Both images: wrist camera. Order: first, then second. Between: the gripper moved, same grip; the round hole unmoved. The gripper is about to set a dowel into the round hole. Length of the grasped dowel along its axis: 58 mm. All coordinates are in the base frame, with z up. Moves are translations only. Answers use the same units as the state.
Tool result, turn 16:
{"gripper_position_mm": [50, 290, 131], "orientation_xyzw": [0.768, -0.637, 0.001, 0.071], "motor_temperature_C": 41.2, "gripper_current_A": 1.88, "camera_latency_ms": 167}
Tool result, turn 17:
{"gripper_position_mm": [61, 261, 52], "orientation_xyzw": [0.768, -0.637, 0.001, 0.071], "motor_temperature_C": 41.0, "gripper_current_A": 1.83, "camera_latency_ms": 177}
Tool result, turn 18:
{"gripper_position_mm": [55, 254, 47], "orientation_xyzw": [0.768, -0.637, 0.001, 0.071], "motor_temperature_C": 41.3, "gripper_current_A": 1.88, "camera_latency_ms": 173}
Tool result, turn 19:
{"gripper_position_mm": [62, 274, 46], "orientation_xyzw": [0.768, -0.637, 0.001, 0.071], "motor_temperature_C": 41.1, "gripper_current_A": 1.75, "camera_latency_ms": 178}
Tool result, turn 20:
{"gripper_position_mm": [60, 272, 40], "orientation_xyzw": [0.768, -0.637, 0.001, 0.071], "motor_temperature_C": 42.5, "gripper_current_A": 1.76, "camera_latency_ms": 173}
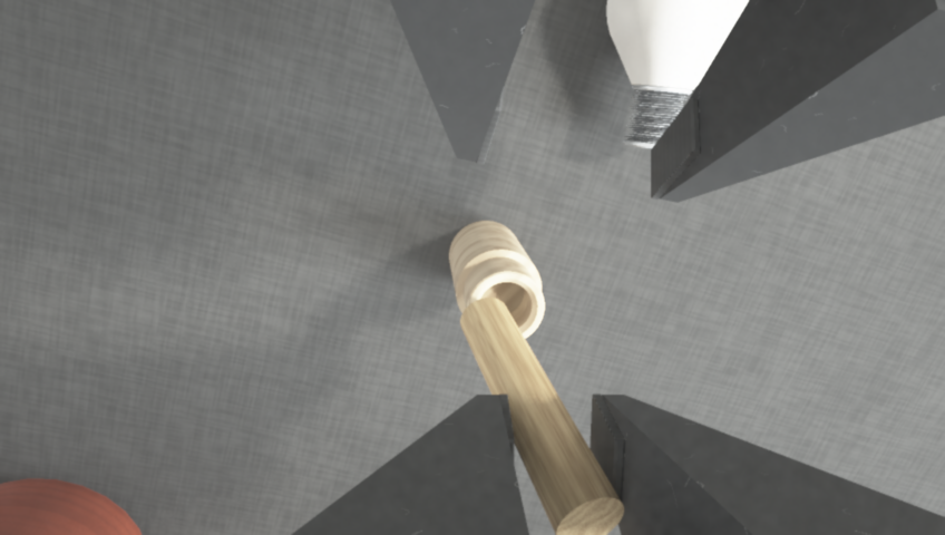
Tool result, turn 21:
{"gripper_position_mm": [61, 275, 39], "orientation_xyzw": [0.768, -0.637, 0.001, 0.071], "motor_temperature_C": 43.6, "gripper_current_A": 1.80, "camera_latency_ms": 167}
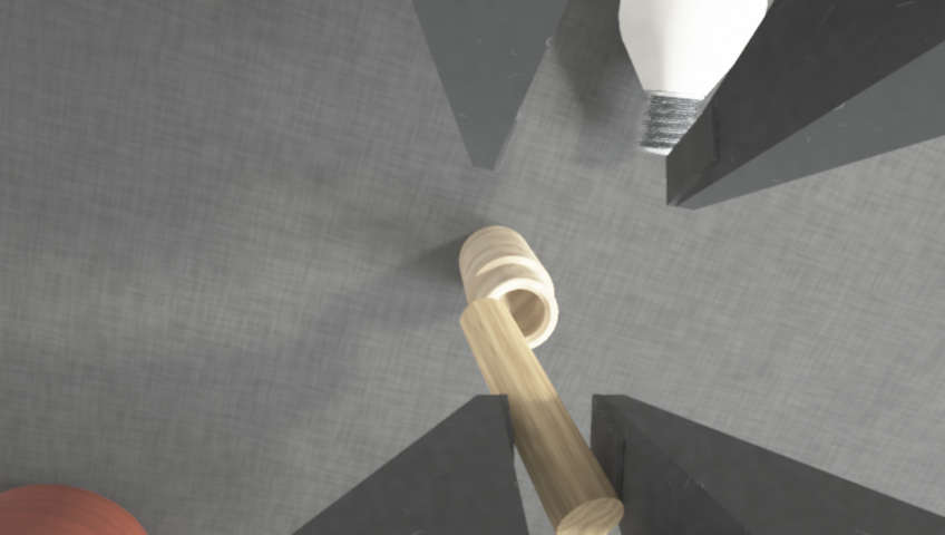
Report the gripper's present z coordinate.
39
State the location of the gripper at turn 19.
[62, 274, 46]
